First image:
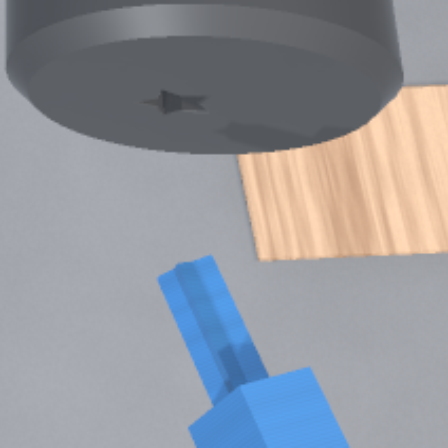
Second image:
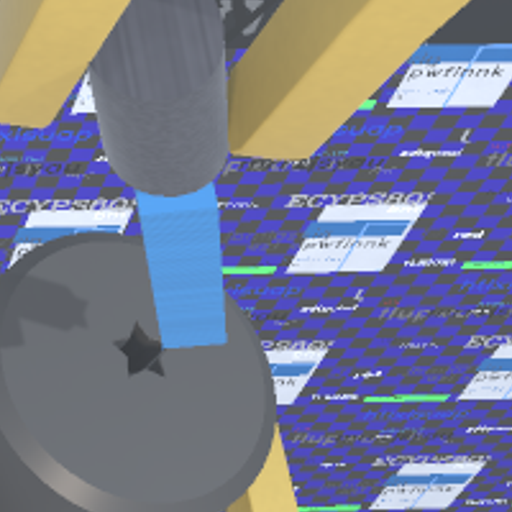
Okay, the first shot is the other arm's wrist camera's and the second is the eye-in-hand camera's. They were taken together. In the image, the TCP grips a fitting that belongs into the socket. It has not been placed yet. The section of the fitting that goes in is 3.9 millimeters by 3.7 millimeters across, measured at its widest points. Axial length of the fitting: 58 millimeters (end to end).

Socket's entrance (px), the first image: (175, 104)
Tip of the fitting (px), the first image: (186, 266)
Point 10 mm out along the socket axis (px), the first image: (184, 255)
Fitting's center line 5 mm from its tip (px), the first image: (223, 346)
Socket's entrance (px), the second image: (142, 351)
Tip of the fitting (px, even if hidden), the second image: (185, 307)
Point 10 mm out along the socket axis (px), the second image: (181, 308)
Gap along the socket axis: 11 mm
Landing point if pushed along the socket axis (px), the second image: (143, 353)
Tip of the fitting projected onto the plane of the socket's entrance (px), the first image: (176, 102)

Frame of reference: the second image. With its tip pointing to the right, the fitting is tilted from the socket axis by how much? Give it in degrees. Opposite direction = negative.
21

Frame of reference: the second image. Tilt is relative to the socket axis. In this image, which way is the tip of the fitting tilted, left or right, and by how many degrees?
Right, 21 degrees

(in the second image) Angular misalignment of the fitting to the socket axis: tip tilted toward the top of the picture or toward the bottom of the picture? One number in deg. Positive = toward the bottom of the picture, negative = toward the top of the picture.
-4

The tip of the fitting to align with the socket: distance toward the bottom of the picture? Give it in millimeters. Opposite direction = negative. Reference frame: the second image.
0

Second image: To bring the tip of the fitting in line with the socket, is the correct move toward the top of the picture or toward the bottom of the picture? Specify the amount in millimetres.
0 mm
